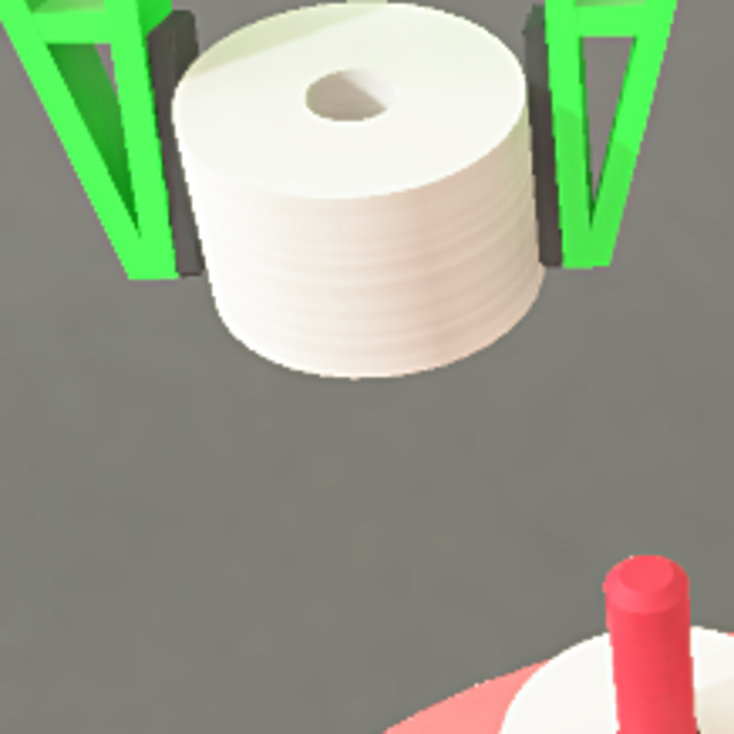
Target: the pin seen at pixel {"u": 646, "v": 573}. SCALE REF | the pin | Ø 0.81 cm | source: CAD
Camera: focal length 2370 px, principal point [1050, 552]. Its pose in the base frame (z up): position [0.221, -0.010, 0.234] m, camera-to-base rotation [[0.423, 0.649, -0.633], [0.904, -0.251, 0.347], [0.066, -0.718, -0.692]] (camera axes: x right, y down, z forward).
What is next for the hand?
Shift the held spacer 0.0221 m right and 0.0343 m towards the camera. Then push it straight on.

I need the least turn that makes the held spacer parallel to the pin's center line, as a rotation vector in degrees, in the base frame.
[0, -1, 0]

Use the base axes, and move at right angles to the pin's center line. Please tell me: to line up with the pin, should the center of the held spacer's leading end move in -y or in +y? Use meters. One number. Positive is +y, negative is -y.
+0.0148

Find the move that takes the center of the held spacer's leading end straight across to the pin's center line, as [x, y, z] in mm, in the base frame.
[38.0, 14.8, 0.0]

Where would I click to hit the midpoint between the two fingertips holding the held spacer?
[379, 256]

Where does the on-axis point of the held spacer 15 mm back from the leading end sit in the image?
[361, 153]

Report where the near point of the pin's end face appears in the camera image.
[649, 592]

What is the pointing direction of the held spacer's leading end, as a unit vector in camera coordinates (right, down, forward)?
[-0.07, 0.70, 0.71]

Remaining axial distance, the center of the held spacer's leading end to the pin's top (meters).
0.0131 m

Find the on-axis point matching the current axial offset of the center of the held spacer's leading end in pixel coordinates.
[638, 474]

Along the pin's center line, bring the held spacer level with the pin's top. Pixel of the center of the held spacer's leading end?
[397, 374]
